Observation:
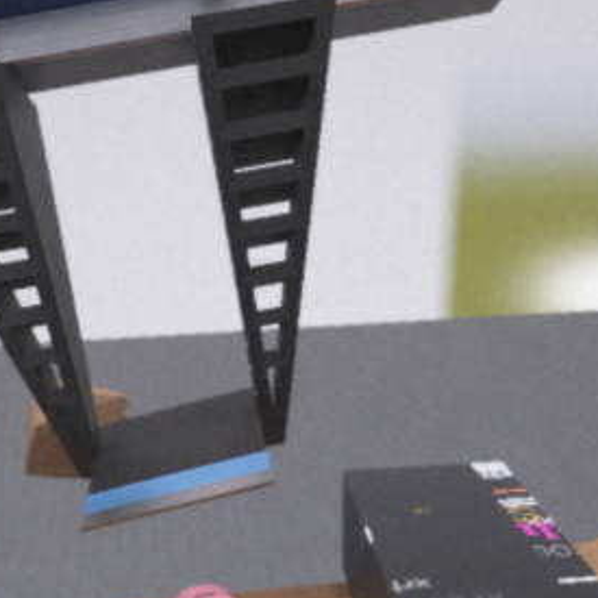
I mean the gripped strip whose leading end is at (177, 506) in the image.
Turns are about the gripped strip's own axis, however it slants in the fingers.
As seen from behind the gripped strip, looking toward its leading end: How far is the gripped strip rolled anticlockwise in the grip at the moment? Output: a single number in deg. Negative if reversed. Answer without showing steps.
-4

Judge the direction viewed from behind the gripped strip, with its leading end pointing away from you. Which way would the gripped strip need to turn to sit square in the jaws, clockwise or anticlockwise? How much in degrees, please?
4° anticlockwise

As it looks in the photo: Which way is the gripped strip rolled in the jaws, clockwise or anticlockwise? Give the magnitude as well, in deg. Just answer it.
4° anticlockwise

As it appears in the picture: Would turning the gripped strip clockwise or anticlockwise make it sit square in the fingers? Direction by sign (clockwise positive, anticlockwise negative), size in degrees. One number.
4
